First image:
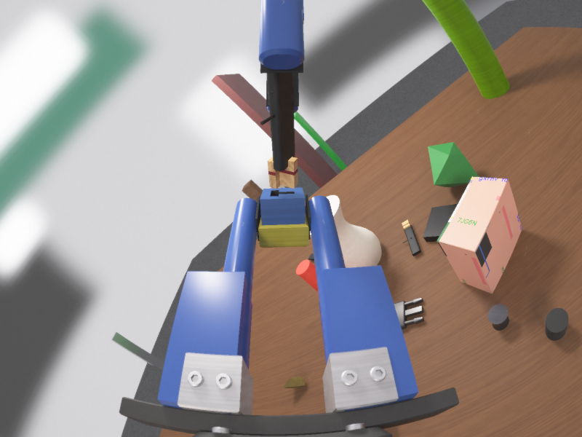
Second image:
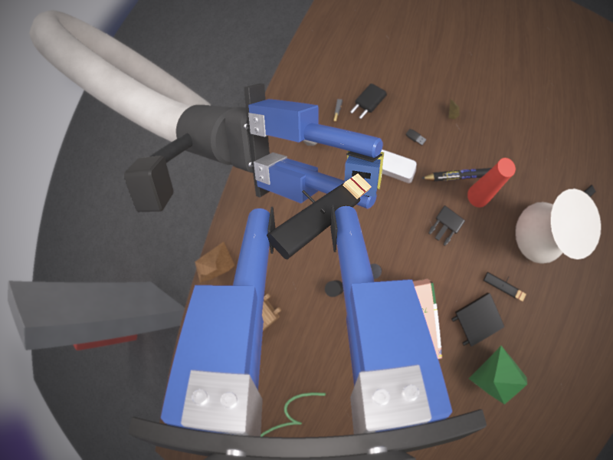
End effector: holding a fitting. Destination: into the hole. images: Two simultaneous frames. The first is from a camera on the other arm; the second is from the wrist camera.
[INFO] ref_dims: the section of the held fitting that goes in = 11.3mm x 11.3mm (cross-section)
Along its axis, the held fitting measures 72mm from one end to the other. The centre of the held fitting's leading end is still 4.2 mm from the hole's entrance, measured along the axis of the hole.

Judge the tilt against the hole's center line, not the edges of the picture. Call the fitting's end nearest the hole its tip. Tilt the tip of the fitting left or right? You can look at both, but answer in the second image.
Left
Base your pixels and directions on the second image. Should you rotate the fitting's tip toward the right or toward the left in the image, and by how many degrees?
Toward the left, 21°
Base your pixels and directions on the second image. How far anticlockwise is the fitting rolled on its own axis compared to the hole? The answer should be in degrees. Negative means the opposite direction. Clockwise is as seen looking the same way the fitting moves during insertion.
-28
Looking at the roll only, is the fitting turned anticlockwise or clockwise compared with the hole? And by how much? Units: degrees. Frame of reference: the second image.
Clockwise, 28 degrees
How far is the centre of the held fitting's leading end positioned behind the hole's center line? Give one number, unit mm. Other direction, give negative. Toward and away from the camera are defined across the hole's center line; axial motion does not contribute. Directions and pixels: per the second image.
1.5
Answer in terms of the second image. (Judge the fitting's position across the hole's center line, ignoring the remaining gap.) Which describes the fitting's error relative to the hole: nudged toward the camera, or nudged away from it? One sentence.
It's nudged away from the camera.
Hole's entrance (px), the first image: (282, 192)
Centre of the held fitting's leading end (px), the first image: (285, 184)
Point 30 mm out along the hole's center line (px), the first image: (280, 130)
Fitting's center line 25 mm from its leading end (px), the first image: (283, 136)
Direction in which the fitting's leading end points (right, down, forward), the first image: [0.03, 0.76, 0.65]
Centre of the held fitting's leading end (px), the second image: (360, 185)
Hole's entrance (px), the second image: (360, 180)
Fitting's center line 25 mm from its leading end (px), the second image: (337, 202)
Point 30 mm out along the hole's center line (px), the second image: (351, 205)
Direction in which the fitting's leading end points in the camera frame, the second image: [0.63, -0.47, 0.62]
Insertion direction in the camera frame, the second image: [0.31, -0.58, 0.75]
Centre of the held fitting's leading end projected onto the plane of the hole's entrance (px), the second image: (361, 182)
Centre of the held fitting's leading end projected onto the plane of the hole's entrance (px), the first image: (285, 192)
